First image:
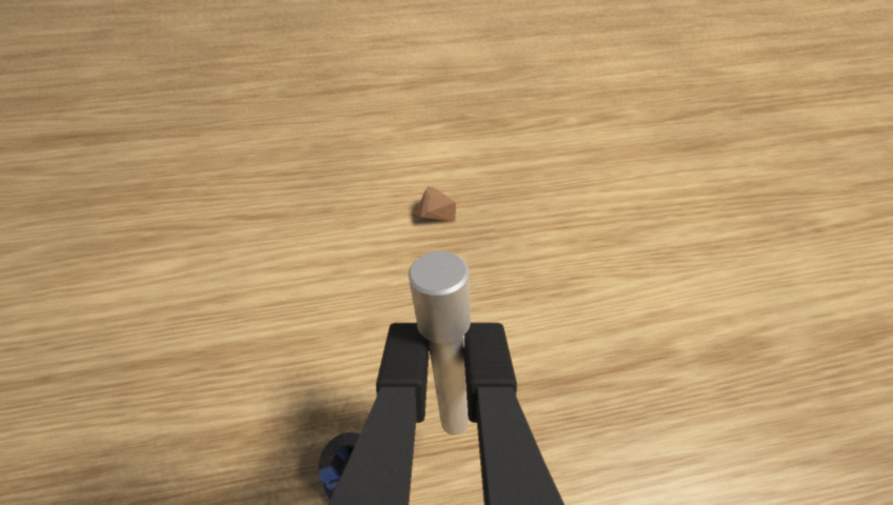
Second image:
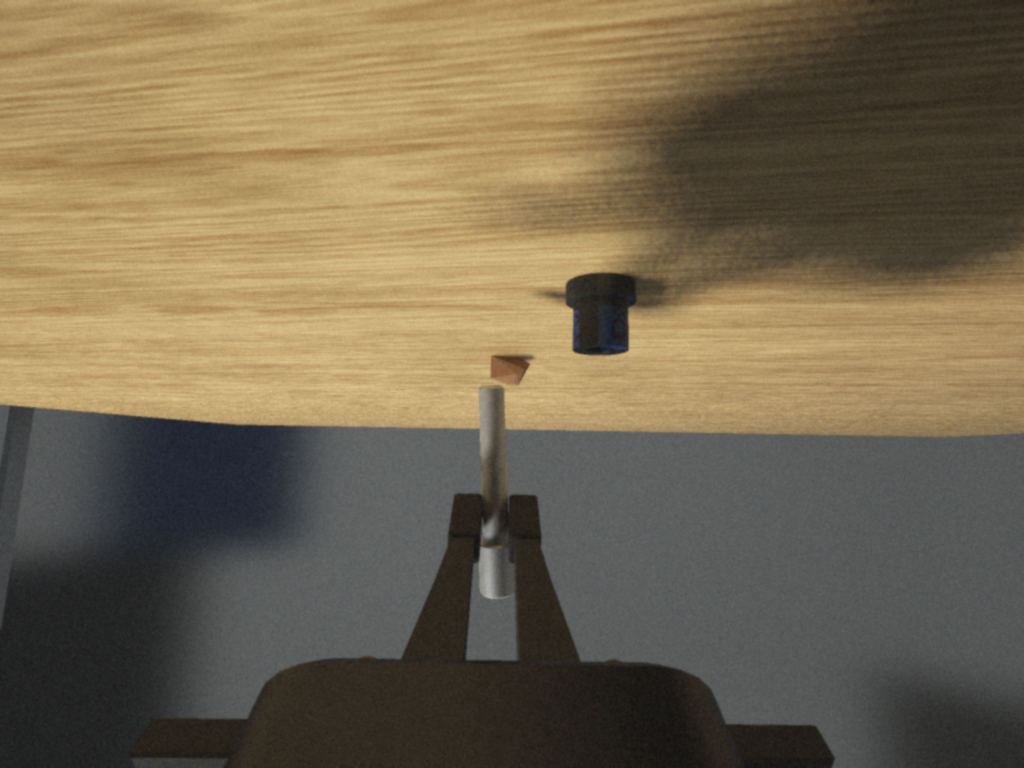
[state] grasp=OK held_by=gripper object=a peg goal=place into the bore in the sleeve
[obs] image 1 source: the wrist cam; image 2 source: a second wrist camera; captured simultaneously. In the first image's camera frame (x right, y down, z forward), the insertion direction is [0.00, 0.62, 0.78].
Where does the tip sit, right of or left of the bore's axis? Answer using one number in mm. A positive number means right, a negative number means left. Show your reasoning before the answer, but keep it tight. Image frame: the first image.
Tip at x=454, y=422, bore at x=346, y=461
Gap along the axis ≈ 9.3 mm
Pushed straight in, it lands at x=454, y=432
Its miss has a component of 105.8 px right
Scale that way ≈ 3.65 px/mm
Offset = 105.8 / 3.65 = 29.0 mm
So: 29.0
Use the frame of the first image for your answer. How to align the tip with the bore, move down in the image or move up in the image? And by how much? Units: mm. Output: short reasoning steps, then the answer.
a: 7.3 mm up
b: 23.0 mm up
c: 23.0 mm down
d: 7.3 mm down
Tip at x=454, y=422, bore at x=346, y=461
Gap along the axis ≈ 9.3 mm
Pushed straight in, it lands at x=454, y=432
Its miss has a component of 28.7 px up in the image
Scale that way ≈ 3.94 px/mm
Offset = 28.7 / 3.94 = 7.3 mm
So: d
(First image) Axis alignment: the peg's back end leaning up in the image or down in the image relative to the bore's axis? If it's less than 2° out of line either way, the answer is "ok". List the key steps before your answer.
Tip at x=454, y=422
50 mm back along its center line: x=441, y=299
If it were straight, that would be at x=459, y=333
The difference has a component of 35.7 px up in the image
At about 5.11 px/mm, that's 35.7 / 5.11 = 7.0 mm
Its back end leans asin(7.0 / 50) = 8° that way, so its tip points down in the image
So: Up
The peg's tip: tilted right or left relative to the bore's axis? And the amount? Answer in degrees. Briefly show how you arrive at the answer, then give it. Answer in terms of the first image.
Tip at x=454, y=422
50 mm back along its center line: x=441, y=299
If it were straight, that would be at x=459, y=333
The difference has a component of 17.7 px left
At about 5.82 px/mm, that's 17.7 / 5.82 = 3.0 mm
Its back end leans asin(3.0 / 50) = 3° that way, so its tip points right
So: Right, 3°
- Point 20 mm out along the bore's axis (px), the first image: x=329, y=441
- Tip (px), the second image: x=491, y=385
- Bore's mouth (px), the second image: x=600, y=350
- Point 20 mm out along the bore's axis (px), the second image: x=600, y=425
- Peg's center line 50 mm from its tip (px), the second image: x=497, y=564
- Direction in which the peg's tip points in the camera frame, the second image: [-0.03, -1.00, -0.01]
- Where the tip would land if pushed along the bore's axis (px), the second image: x=492, y=352
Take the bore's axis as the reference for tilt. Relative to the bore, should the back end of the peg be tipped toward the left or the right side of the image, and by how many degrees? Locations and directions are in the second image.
Toward the left side, 3 degrees
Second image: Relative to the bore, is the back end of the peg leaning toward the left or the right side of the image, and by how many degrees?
Toward the right side, 3 degrees
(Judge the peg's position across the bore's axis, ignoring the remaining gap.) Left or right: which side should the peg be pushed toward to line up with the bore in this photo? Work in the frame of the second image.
right
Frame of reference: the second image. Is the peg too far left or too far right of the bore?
left
